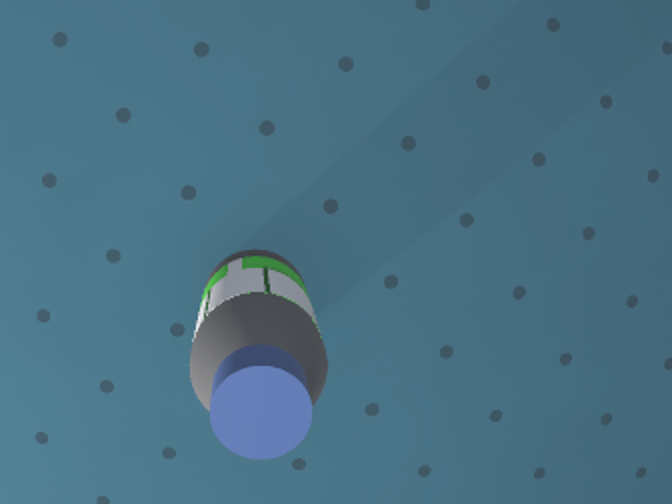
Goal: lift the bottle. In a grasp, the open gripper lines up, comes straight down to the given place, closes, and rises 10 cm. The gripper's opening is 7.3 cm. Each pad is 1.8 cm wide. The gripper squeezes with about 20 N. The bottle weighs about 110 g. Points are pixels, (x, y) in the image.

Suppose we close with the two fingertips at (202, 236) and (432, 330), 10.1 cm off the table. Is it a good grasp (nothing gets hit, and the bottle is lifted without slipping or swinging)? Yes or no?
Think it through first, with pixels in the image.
Way in: clear.
Between the pads: nothing. They close 1.3 cm to the side of it.
Answer: No
